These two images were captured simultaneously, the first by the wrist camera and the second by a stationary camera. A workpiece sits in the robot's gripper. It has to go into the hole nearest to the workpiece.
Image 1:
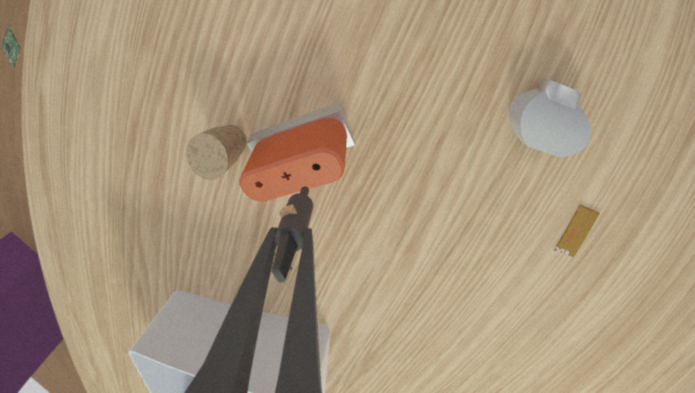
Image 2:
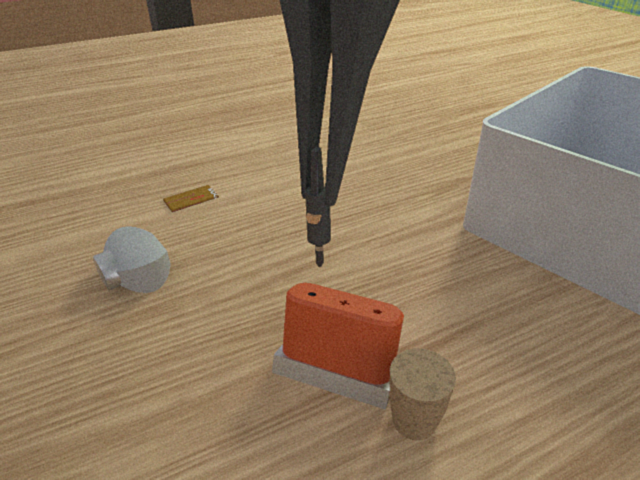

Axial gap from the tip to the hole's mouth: 15.5 mm
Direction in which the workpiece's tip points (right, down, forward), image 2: [0.02, 0.87, 0.50]
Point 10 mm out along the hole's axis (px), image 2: (314, 275)
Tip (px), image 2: (319, 266)
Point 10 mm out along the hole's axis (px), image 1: (313, 180)
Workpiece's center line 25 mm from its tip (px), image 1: (295, 219)
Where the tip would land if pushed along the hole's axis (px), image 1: (310, 167)
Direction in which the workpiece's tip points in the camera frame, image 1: [0.05, -0.50, 0.87]
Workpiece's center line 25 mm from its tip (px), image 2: (318, 217)
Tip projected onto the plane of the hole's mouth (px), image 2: (316, 296)
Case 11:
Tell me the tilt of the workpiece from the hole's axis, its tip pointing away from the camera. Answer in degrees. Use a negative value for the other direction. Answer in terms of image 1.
10
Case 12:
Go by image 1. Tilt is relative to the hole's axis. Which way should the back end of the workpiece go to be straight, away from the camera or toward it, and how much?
Away from the camera, 10 degrees.
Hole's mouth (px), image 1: (316, 167)
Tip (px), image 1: (305, 188)
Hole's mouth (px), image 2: (312, 294)
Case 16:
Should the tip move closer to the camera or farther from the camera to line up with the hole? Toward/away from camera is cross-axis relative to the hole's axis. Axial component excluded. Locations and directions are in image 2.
Farther
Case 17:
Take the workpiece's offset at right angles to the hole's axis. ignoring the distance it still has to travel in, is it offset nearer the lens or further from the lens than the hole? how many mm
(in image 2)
nearer the lens, 1.6 mm
